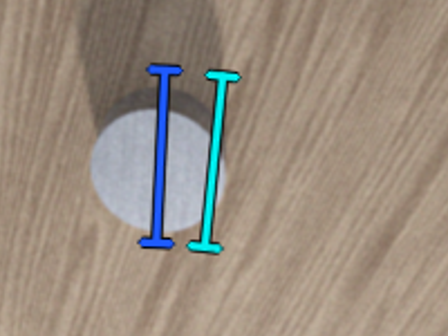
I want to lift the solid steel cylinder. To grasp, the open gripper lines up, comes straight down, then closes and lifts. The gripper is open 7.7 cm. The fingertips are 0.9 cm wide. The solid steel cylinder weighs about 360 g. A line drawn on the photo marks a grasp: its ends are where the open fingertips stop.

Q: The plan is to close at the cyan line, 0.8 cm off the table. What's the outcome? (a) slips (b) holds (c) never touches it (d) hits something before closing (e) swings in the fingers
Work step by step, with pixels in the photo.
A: Open fingertips: (204, 247) and (222, 76)
Way in: clear.
The fingers overlap it by 1.4 cm from their tips.
They meet a corner or a slope.
That's too steep for friction to hold.
Answer: a
